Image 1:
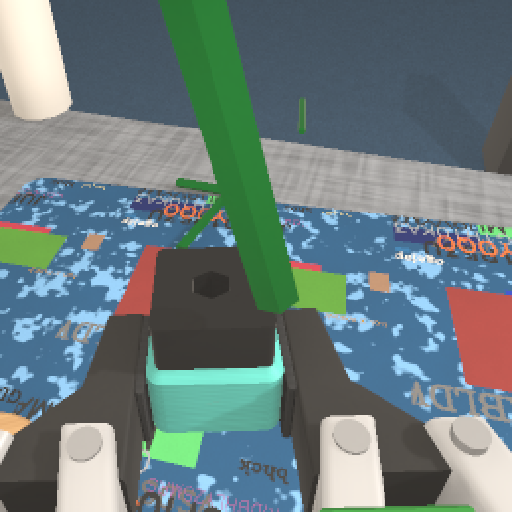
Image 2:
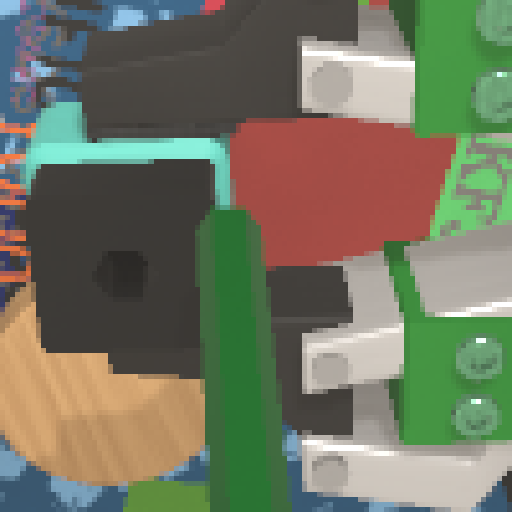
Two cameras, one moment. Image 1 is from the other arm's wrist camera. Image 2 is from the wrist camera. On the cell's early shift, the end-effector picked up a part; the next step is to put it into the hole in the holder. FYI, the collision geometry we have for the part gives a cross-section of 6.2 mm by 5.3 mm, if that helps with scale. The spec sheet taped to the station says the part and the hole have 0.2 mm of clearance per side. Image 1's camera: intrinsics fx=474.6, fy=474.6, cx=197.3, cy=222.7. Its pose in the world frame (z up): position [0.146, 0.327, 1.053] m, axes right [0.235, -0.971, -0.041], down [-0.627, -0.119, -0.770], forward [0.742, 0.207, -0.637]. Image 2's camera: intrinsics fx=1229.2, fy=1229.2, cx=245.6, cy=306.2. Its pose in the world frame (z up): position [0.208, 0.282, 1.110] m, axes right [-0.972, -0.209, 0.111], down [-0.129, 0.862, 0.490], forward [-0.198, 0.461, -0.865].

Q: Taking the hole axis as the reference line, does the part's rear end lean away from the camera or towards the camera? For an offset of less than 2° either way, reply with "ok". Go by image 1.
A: towards
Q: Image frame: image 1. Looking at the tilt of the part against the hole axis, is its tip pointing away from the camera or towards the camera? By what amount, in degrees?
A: away, 4°
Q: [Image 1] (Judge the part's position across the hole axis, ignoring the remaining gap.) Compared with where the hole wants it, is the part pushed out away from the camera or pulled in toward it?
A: Pulled in
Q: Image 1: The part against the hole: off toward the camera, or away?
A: toward the camera
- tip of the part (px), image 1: (277, 298)
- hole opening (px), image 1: (211, 283)
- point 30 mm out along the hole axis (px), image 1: (204, 97)
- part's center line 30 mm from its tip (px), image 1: (215, 80)
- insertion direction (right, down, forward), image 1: [0.04, 0.83, 0.56]
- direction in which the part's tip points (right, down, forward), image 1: [0.29, 0.77, 0.57]
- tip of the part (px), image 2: (228, 226)
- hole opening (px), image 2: (124, 275)
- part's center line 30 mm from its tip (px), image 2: (247, 479)
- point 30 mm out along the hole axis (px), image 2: (98, 451)
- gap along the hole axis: 6.7 mm
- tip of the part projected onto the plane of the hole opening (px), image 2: (228, 196)
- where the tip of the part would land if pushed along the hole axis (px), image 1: (274, 334)
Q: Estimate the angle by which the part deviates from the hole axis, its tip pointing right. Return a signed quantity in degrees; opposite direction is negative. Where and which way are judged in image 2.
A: -4
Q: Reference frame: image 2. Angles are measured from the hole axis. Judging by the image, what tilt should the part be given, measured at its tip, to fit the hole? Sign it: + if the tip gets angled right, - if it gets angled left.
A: 4°
